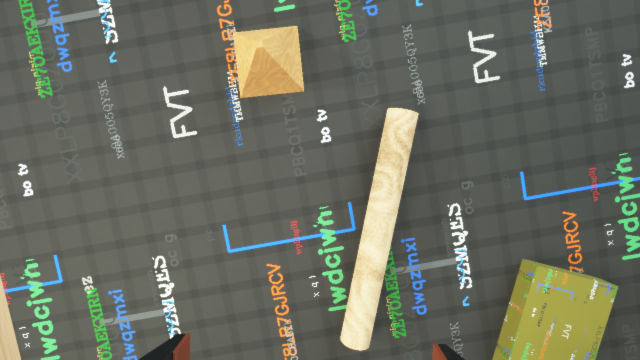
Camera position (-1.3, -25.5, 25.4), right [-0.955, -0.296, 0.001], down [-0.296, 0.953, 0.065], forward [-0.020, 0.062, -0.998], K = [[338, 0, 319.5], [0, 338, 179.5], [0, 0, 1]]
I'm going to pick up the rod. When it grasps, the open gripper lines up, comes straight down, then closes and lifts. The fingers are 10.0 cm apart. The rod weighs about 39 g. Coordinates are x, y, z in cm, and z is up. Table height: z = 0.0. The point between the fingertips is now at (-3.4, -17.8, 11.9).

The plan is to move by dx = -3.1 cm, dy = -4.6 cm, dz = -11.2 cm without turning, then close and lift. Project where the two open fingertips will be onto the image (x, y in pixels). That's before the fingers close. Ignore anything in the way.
(306, 216) and (441, 222)

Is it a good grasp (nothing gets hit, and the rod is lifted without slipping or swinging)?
Yes

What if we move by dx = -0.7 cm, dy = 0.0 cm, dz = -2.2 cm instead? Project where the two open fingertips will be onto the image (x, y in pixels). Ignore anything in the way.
(222, 324) and (430, 333)

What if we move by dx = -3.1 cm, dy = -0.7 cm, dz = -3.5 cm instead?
(277, 313) and (470, 321)

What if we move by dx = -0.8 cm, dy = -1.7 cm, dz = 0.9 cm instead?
(213, 323) and (472, 333)

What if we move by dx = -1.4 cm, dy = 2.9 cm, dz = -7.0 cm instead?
(241, 333) and (401, 339)

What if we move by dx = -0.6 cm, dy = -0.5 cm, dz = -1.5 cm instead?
(218, 322) and (437, 330)

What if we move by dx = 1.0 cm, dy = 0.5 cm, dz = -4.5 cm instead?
(201, 303) and (384, 311)
